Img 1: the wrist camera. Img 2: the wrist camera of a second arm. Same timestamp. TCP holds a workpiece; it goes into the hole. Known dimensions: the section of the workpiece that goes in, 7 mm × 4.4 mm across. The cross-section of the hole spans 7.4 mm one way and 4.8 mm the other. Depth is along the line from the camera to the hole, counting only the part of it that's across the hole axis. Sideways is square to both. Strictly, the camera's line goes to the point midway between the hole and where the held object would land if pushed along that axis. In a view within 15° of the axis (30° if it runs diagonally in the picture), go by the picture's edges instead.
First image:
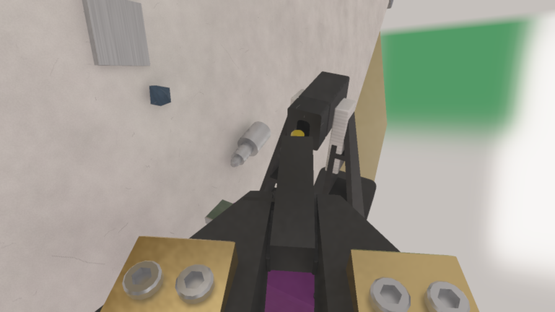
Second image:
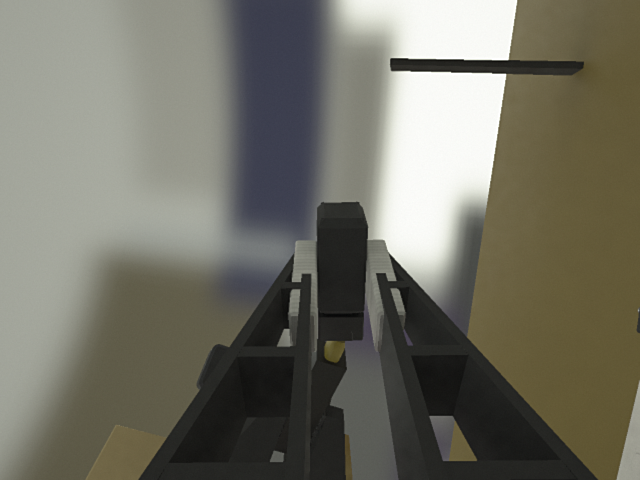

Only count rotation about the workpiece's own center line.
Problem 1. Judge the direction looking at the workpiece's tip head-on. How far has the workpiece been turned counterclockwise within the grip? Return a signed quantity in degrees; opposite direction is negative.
0
